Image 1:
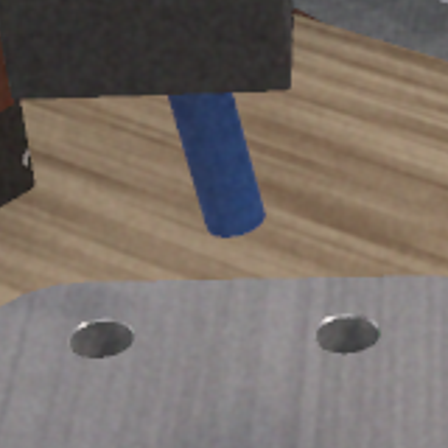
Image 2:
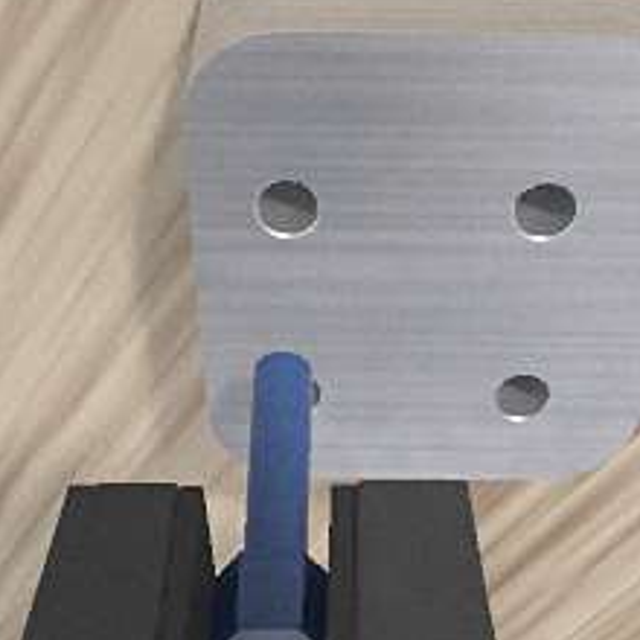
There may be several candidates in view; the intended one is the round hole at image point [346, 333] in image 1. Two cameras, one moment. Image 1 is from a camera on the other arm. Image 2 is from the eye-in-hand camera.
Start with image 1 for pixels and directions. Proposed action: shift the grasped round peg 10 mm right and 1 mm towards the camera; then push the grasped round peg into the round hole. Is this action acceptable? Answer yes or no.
No. Tilt the grasped round peg's tail end 8 degrees right, pivoting on its tip. Then make that move, and push it straight in.
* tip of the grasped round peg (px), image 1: (235, 220)
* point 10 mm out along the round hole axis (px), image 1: (341, 252)
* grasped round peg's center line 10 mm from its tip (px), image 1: (211, 133)
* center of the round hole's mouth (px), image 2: (287, 209)
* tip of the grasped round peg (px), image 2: (283, 371)
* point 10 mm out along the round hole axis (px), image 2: (283, 266)
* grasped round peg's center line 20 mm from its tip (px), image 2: (276, 531)
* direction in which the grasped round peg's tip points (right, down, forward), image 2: [0.00, -0.82, 0.57]
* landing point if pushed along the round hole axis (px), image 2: (288, 290)
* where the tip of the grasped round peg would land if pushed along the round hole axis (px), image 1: (247, 334)
